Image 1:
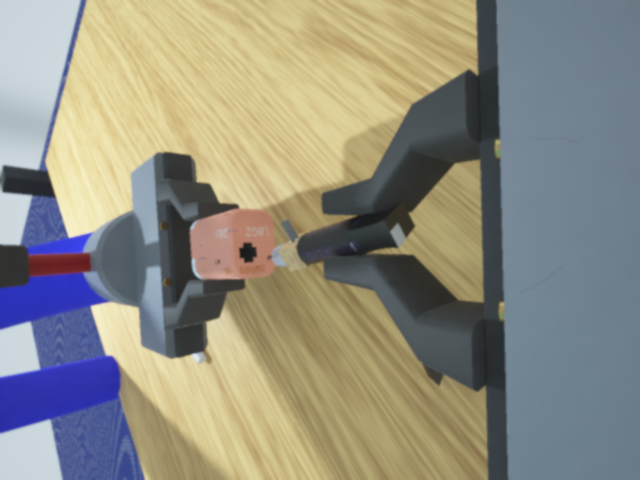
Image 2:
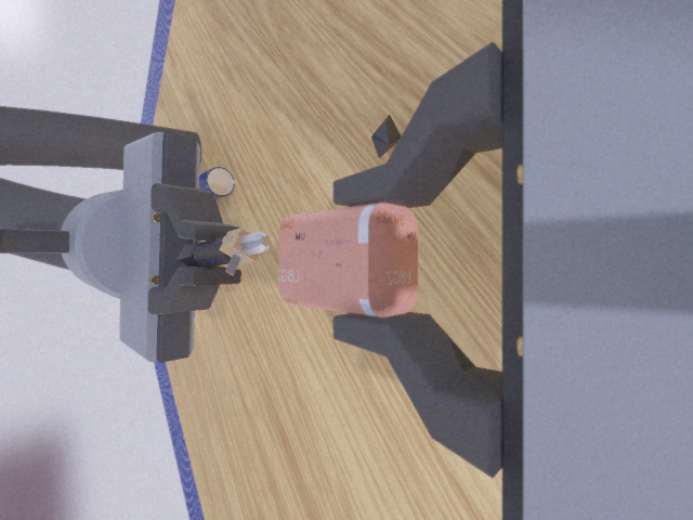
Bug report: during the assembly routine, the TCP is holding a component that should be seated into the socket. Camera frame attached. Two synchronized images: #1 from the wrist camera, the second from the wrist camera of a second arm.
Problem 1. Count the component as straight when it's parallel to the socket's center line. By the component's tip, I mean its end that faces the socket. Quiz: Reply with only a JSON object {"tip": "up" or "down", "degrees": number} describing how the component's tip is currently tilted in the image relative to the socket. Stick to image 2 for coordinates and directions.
{"tip": "up", "degrees": 6}
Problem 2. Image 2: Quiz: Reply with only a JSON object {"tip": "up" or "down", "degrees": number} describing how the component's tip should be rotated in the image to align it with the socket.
{"tip": "down", "degrees": 6}
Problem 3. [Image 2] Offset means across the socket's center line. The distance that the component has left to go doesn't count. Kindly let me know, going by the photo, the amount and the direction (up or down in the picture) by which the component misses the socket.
Up, 3.2 mm
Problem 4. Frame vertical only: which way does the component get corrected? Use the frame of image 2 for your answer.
Toward the bottom
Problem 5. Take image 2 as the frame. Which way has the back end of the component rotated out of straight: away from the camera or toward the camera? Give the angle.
Toward the camera, 2°
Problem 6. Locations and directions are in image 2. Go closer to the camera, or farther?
Closer.
